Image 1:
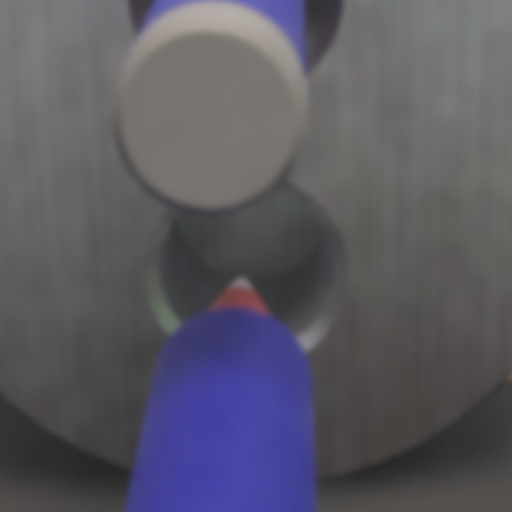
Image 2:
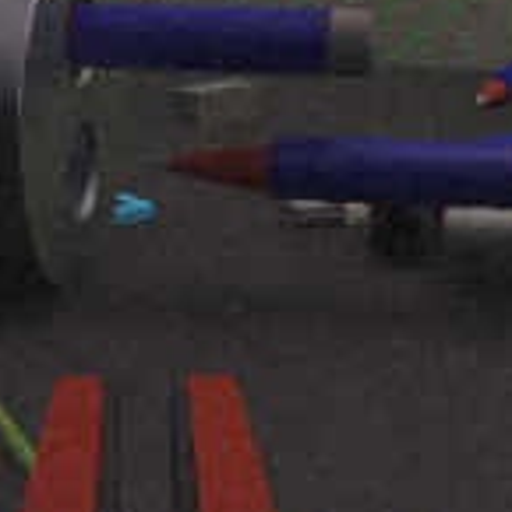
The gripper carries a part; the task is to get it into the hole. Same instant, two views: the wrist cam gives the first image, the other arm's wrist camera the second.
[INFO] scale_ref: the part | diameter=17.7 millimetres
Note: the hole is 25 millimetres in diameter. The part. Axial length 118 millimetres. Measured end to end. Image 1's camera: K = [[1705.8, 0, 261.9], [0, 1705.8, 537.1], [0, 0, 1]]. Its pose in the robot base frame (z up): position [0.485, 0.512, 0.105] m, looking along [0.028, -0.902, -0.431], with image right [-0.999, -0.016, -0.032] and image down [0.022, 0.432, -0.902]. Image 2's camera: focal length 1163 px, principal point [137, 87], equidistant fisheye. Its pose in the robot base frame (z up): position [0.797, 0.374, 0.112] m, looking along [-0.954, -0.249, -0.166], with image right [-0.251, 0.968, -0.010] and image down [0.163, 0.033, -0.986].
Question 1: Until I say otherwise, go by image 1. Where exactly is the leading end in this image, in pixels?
[241, 284]

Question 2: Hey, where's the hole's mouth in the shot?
[246, 273]

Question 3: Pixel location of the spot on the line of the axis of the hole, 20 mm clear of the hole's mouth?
[242, 318]

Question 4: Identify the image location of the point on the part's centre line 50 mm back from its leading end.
[229, 425]

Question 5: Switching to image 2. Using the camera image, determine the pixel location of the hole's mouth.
[83, 170]

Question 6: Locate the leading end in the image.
[139, 161]

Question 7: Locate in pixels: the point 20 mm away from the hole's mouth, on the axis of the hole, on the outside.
[152, 174]

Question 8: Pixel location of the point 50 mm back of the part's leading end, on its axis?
[320, 169]

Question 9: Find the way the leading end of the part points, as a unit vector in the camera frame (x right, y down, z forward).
[-0.97, -0.03, 0.25]

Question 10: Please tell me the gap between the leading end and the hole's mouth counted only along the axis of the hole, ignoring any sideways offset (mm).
16.4 mm

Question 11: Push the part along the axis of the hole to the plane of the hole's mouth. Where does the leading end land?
[83, 158]

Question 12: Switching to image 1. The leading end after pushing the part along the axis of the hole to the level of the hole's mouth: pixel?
[244, 249]

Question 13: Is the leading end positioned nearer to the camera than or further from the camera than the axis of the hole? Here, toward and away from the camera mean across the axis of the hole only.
Nearer

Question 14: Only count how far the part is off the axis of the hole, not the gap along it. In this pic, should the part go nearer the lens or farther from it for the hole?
Farther
